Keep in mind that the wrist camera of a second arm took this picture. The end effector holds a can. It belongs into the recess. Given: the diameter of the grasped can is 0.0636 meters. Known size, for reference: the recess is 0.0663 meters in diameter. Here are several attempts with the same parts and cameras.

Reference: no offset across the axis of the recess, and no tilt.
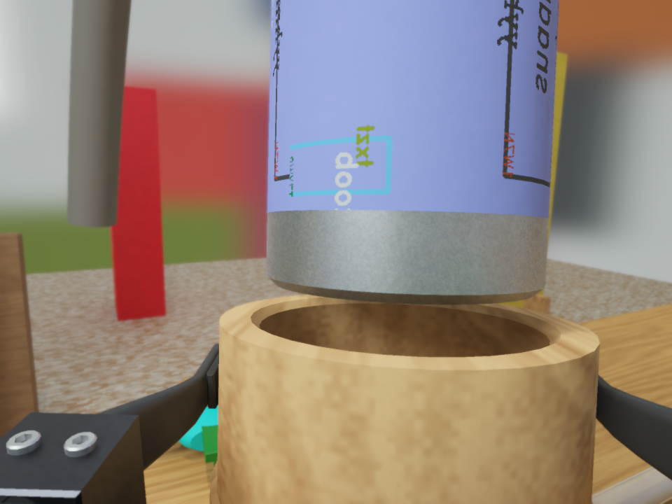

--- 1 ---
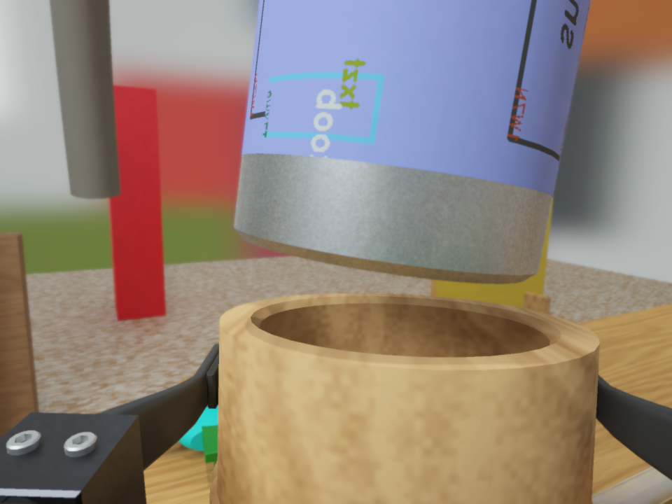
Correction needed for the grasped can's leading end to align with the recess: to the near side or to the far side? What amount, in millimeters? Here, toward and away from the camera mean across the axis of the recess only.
far side, 9.9 mm

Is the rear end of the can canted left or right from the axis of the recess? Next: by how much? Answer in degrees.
right, 7 degrees

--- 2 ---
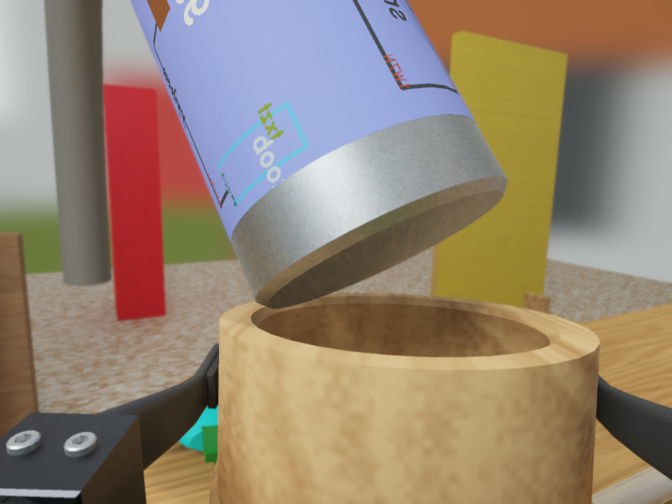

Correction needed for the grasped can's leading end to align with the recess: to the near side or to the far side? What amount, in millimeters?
far side, 1.7 mm

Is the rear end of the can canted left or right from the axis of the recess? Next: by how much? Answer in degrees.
left, 27 degrees

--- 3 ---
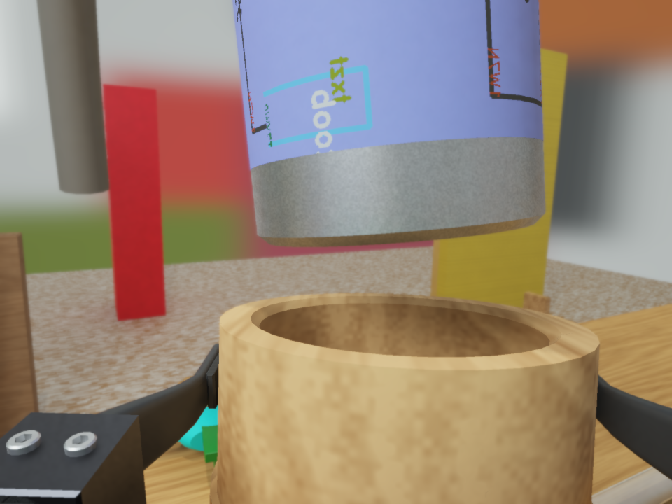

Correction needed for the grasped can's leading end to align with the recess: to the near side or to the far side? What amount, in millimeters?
far side, 3.0 mm

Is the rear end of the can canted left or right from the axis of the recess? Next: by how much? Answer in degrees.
left, 6 degrees

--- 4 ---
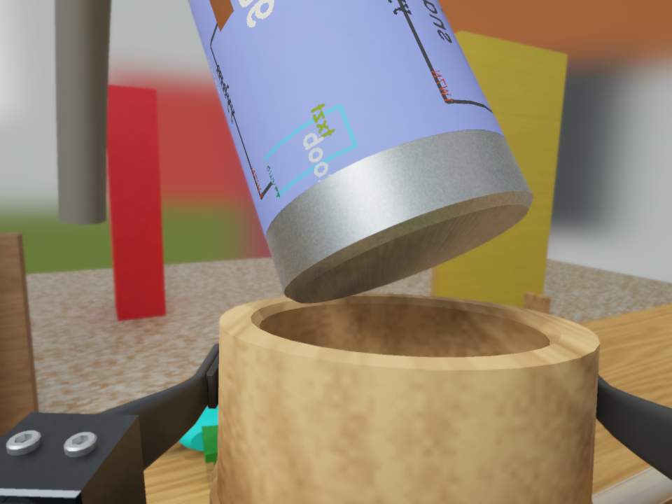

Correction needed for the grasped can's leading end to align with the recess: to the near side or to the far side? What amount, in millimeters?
near side, 4.0 mm

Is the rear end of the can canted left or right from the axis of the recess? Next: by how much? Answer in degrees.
left, 23 degrees

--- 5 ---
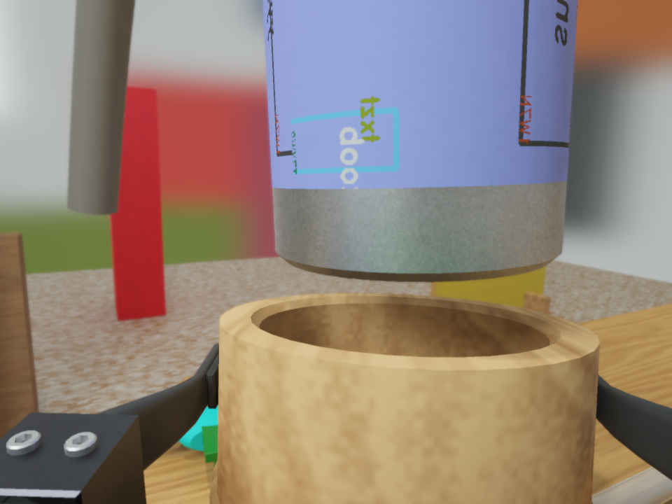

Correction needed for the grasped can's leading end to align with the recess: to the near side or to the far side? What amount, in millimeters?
far side, 1.4 mm

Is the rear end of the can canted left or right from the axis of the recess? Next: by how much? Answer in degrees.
left, 2 degrees

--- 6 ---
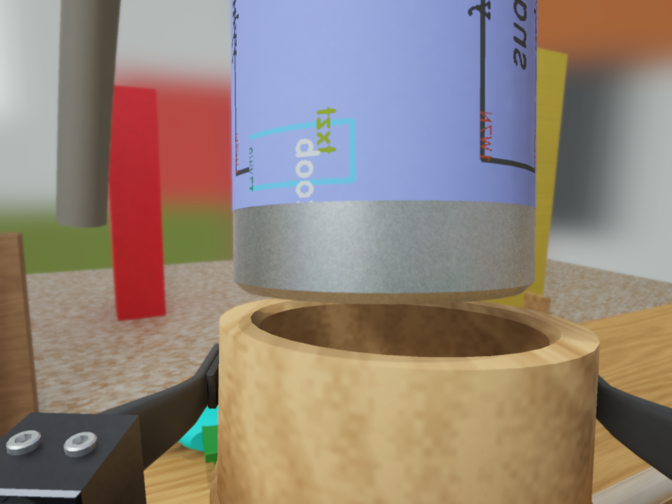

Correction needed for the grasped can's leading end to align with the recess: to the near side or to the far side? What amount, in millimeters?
far side, 8.5 mm

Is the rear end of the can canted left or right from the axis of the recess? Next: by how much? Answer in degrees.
left, 2 degrees
